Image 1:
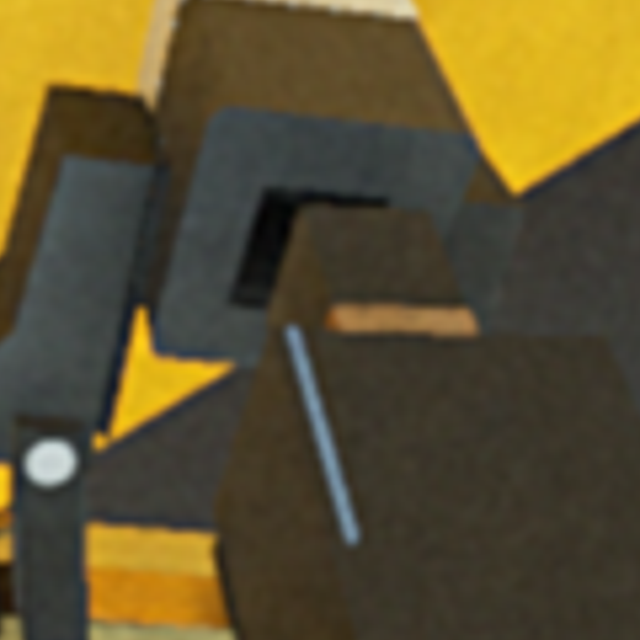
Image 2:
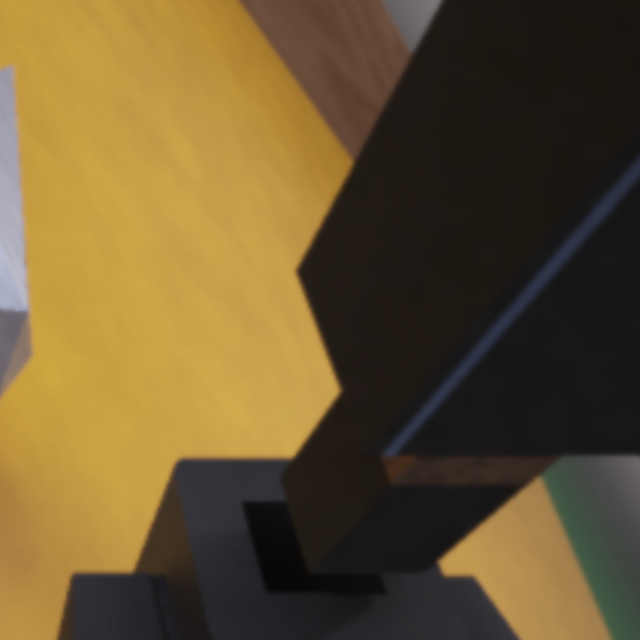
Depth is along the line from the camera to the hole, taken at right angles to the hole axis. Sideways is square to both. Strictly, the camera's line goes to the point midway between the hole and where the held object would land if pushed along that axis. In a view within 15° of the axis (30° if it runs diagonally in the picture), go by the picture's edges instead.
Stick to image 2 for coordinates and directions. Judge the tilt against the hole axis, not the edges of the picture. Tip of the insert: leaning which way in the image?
Left
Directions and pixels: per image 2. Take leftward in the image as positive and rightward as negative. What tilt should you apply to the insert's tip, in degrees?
-5.0°
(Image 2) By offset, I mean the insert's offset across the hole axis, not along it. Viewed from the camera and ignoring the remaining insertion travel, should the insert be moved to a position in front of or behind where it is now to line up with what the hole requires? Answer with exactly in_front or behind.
in_front
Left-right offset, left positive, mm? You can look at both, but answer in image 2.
-2 mm
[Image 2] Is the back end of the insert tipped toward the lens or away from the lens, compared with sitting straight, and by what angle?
Toward the lens, 1.9°
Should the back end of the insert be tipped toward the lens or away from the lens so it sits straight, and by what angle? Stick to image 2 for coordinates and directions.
Away from the lens, 1.9°
